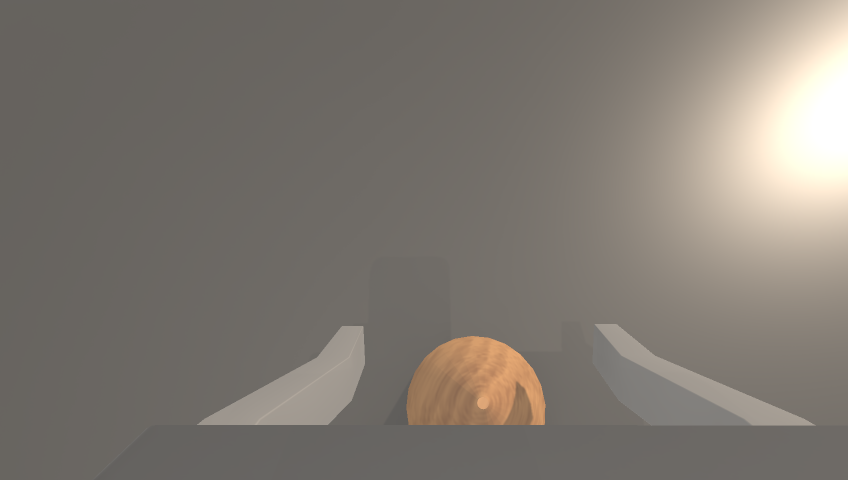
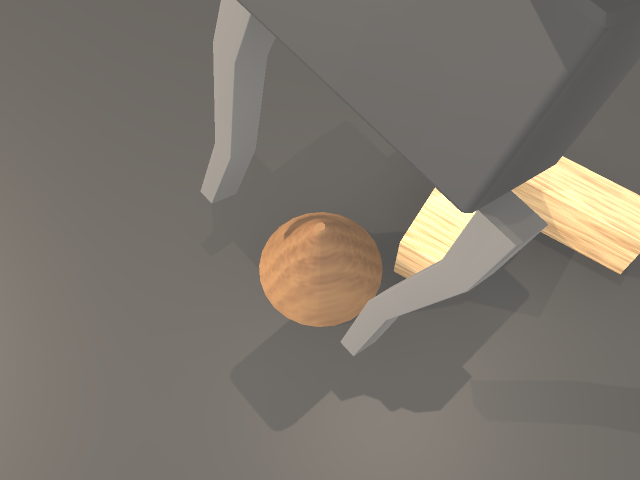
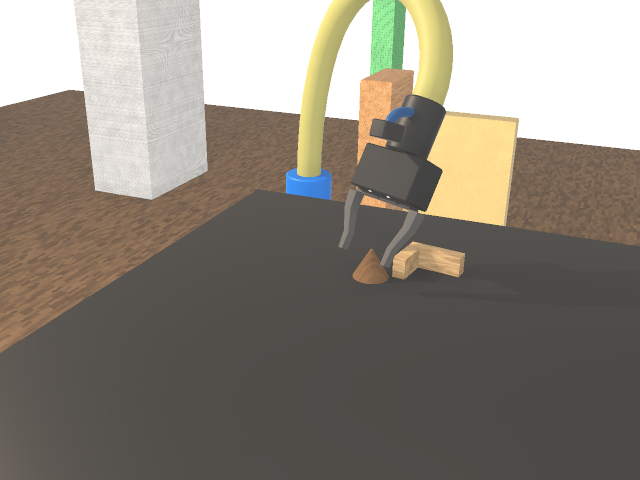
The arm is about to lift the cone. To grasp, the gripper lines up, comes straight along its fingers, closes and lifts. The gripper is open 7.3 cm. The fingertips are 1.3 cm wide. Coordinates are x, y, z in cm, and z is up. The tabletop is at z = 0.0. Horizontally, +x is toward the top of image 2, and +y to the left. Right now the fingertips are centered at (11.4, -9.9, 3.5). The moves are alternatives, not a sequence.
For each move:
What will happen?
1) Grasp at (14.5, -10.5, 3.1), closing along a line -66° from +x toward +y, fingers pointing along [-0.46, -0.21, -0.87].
The fingers miss it, and close on air.
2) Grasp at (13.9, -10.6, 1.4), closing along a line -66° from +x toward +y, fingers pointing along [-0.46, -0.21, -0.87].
It slips out of the fingers as they lift.
